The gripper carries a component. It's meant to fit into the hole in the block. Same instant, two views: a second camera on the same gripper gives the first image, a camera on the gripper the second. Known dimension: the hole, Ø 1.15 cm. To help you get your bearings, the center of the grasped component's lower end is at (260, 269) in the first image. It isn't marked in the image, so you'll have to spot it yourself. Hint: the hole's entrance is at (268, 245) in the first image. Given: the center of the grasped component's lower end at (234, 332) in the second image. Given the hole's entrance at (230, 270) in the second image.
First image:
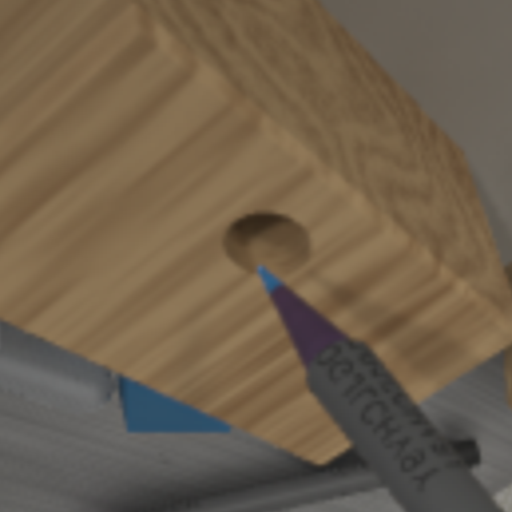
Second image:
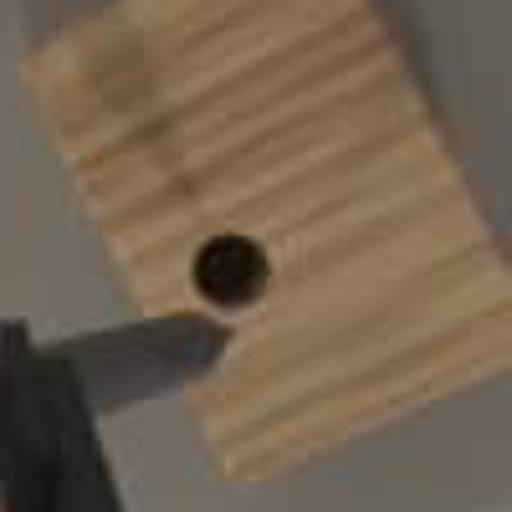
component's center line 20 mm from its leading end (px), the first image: (345, 375)
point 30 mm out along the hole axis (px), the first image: (317, 427)
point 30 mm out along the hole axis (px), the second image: (237, 274)
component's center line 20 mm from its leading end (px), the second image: (185, 347)
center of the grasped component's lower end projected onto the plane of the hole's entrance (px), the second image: (231, 327)
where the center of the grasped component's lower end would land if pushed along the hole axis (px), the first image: (241, 197)

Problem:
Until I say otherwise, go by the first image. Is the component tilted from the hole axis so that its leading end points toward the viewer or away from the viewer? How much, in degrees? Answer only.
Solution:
6° away

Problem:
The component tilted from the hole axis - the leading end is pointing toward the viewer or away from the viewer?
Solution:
away

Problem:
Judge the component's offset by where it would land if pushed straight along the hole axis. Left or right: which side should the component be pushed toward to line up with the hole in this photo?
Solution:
right

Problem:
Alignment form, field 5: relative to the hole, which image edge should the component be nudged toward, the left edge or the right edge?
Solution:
Right edge

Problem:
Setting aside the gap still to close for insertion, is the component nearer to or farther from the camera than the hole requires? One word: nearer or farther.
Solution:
nearer

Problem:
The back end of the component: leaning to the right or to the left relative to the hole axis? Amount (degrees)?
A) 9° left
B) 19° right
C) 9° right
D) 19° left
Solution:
B
